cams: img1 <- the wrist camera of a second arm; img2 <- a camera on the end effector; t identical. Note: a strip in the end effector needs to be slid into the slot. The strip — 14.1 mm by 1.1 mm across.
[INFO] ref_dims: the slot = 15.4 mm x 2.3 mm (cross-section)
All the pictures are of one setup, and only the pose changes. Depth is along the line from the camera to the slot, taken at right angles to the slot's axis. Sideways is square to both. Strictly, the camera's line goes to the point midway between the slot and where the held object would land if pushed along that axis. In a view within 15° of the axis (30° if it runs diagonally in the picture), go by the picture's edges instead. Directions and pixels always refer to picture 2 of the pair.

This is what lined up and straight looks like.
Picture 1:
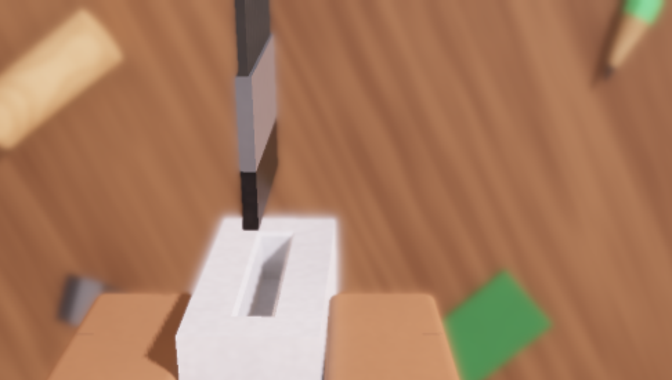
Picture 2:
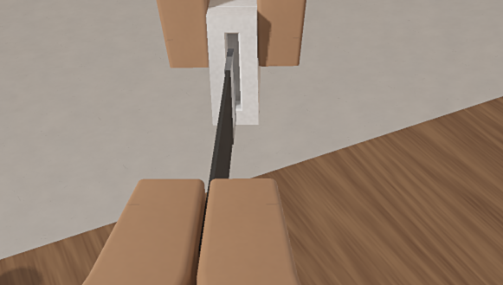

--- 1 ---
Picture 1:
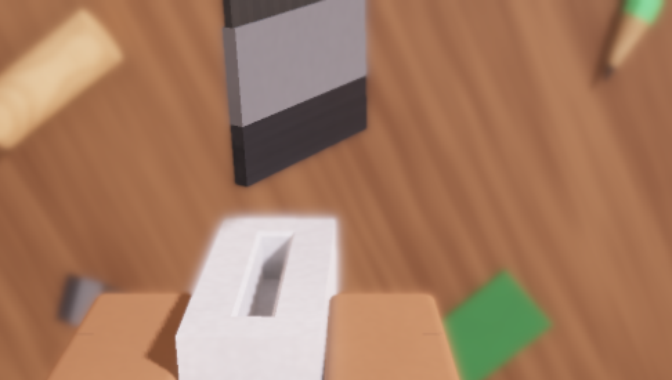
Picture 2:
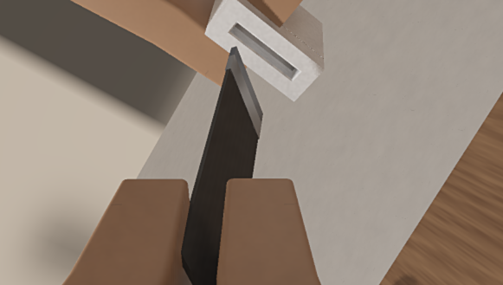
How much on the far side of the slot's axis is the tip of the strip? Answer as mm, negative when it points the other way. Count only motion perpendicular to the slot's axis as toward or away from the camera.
2.2
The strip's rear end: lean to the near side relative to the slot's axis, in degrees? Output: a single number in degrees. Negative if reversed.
2
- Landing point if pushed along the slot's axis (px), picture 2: [250, 60]
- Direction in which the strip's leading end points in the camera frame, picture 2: [0.04, -0.57, 0.82]
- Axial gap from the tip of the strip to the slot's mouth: 9.0 mm

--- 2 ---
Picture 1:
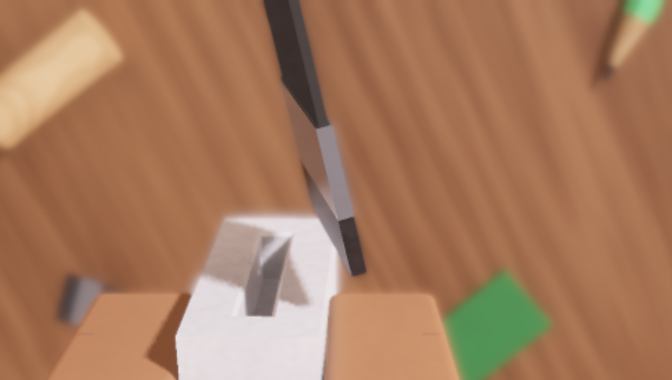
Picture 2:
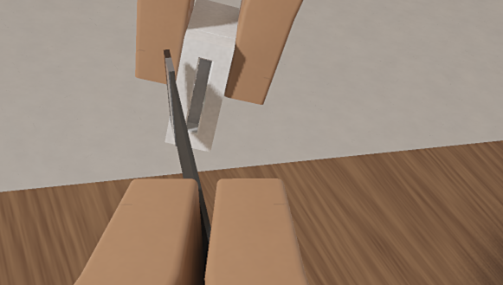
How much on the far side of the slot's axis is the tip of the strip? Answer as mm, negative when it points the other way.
-2.3
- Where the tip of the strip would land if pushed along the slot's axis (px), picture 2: [172, 78]
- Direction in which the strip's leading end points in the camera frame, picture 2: [-0.22, -0.55, 0.81]
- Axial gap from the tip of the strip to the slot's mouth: 3.6 mm

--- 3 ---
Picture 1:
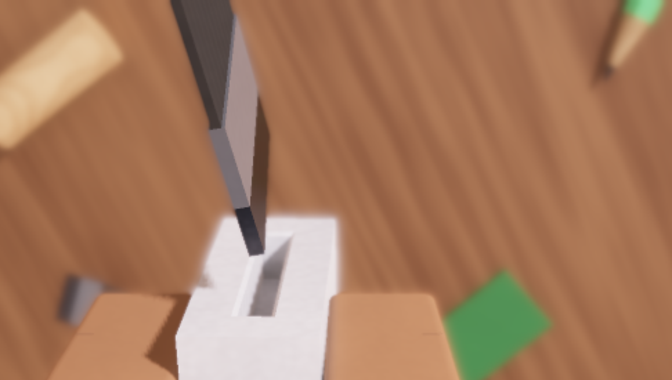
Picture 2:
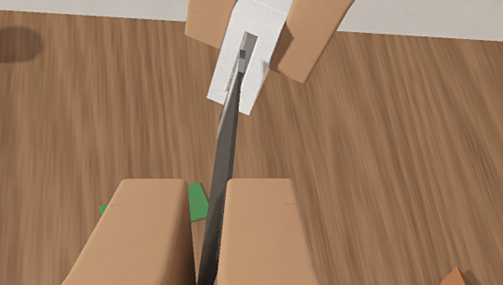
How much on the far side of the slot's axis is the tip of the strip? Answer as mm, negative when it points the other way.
-0.2
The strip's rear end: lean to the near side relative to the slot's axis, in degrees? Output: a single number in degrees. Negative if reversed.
19
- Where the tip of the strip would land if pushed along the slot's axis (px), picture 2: [241, 65]
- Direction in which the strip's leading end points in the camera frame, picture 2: [-0.01, -0.56, 0.83]
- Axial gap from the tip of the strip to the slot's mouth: 6.1 mm

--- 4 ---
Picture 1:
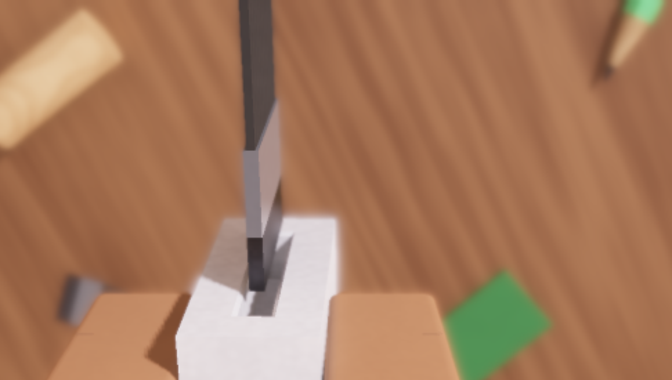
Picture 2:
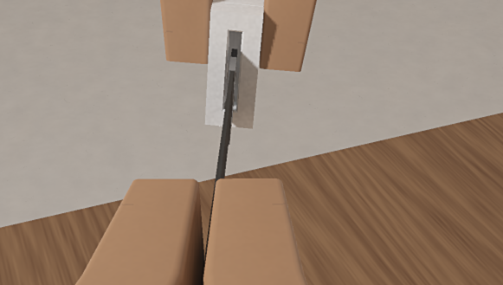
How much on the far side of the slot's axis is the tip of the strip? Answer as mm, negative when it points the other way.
2.3
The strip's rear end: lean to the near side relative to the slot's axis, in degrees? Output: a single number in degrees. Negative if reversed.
0
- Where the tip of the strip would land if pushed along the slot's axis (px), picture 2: [232, 84]
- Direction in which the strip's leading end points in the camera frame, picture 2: [-0.01, -0.56, 0.83]
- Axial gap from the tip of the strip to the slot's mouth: 0.4 mm

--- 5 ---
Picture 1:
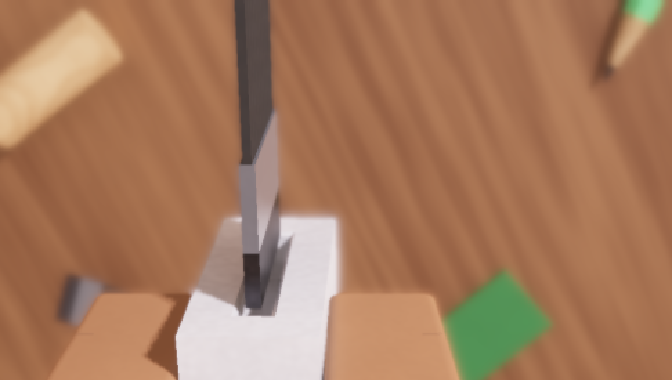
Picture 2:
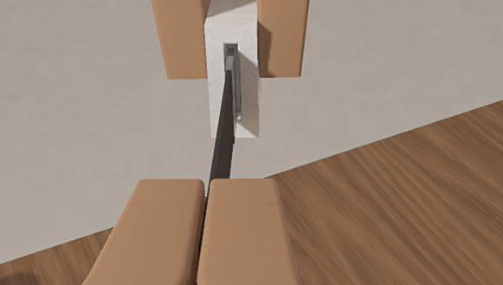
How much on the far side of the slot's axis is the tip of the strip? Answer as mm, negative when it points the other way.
-0.1
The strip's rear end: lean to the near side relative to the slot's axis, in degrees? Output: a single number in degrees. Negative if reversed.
0
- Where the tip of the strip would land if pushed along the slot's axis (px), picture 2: [233, 84]
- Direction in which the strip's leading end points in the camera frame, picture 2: [-0.01, -0.56, 0.83]
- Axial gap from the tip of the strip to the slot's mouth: 0.2 mm
